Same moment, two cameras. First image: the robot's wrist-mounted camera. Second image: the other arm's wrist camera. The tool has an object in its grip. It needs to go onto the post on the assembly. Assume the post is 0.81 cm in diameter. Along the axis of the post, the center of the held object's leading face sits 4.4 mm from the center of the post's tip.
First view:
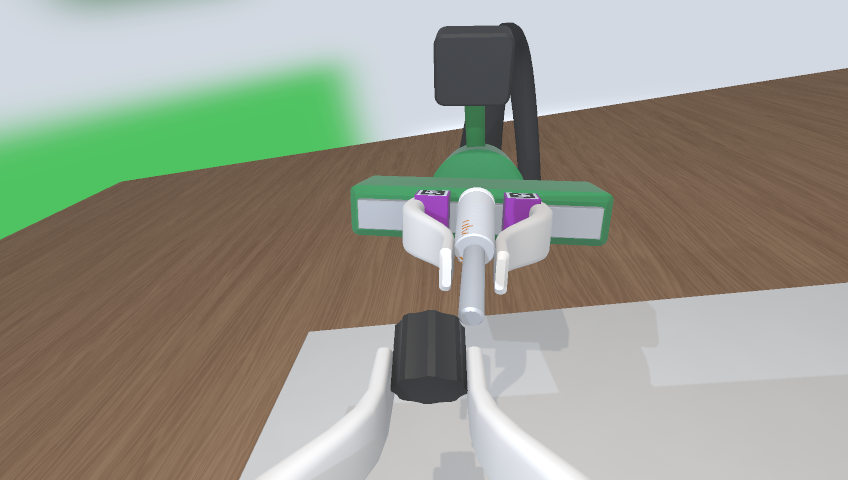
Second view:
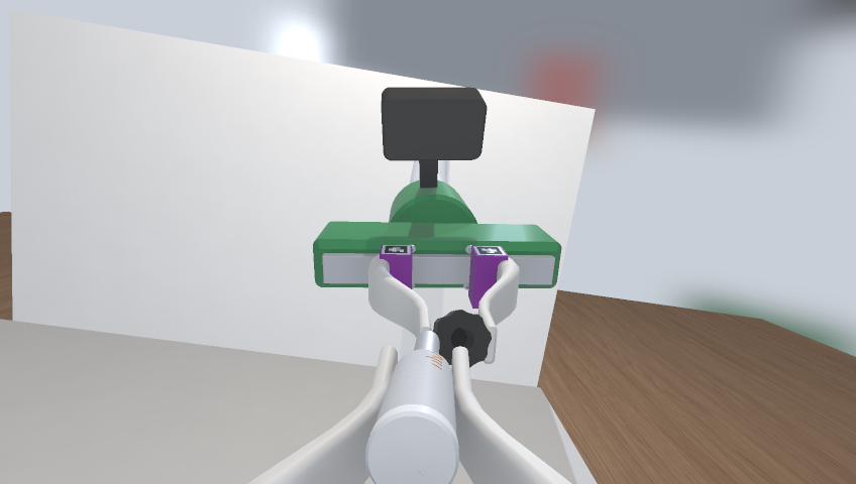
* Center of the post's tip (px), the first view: [471, 318]
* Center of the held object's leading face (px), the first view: [429, 327]
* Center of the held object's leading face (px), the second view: [462, 339]
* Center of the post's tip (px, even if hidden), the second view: [427, 341]
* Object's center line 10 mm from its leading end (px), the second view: [458, 338]
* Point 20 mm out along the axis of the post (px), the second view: [429, 327]
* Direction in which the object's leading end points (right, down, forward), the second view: [0.07, -0.19, -0.98]
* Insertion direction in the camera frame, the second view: [-0.03, 0.04, -1.00]
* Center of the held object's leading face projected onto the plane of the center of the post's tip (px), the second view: [463, 342]
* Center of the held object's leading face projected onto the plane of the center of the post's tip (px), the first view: [431, 316]
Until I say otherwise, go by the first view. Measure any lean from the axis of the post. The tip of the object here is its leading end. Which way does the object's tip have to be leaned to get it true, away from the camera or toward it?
Away
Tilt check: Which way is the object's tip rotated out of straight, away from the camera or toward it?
The tip is rotated 13° toward the camera.
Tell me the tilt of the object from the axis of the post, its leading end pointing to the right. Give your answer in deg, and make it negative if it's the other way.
-7
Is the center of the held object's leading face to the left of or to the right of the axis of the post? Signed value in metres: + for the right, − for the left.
-0.0121
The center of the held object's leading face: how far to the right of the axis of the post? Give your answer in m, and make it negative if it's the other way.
-0.0121
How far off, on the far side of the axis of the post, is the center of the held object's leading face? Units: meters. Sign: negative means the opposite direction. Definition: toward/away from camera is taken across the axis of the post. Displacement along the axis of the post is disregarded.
+0.0011
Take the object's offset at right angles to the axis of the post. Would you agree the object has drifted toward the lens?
No
